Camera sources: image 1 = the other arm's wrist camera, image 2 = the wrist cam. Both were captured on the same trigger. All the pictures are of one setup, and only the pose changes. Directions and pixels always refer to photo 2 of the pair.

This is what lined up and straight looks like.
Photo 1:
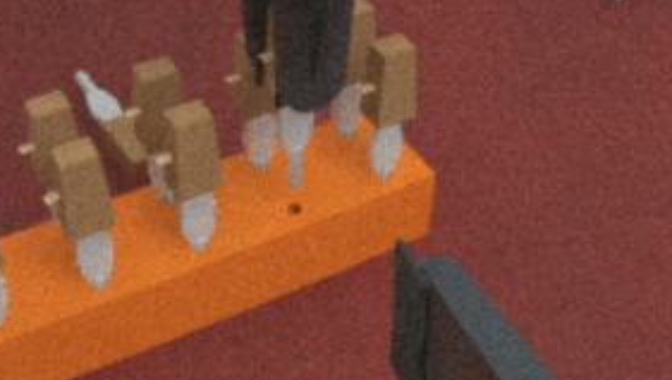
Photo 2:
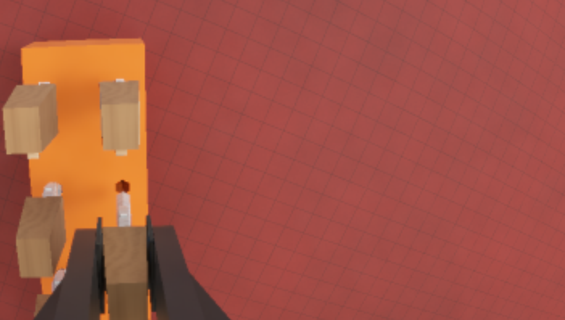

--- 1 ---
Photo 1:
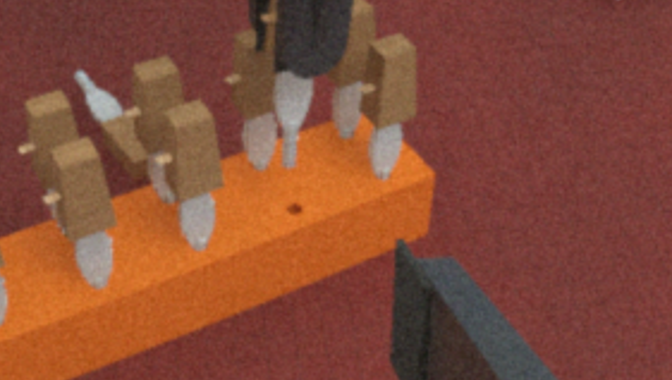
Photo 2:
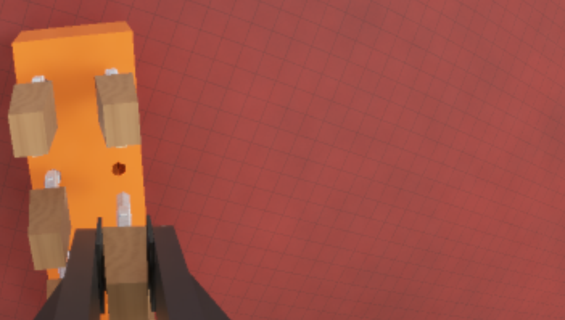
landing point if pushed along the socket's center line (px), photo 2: x=118, y=174
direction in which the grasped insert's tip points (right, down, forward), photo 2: [-0.09, -0.27, 0.96]

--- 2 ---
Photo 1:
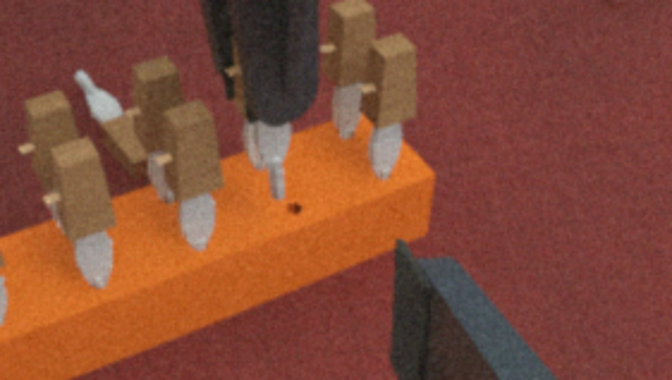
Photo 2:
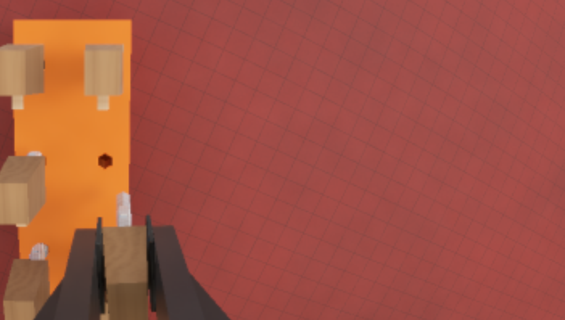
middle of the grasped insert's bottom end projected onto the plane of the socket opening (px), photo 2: x=122, y=186
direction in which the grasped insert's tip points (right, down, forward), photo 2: [-0.09, -0.27, 0.96]

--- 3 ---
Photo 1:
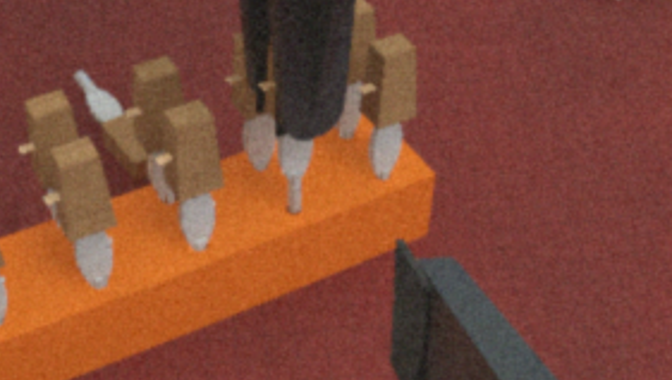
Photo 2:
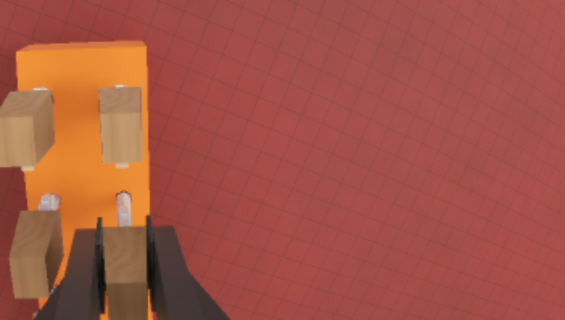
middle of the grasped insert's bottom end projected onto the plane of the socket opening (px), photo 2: x=123, y=198
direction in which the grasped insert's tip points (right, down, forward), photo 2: [-0.09, -0.27, 0.96]

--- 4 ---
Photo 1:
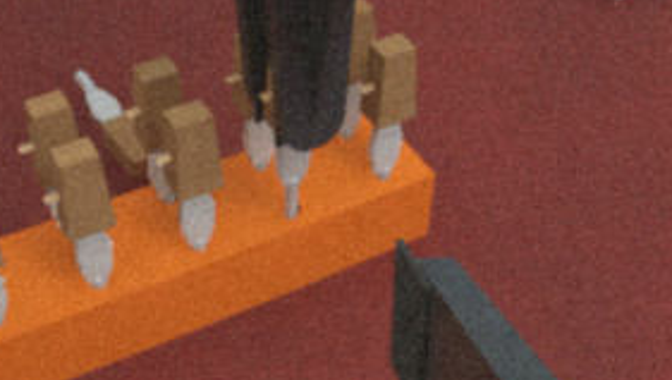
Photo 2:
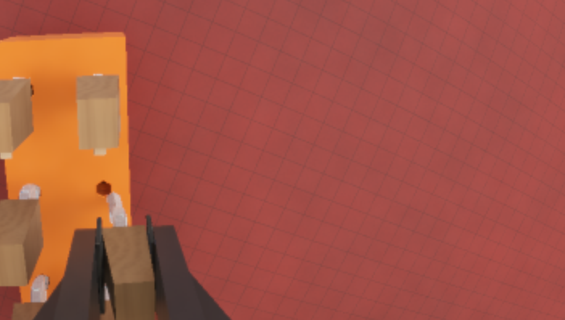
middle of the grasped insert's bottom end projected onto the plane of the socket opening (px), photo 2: x=113, y=197
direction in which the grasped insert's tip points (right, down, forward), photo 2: [-0.16, -0.27, 0.95]
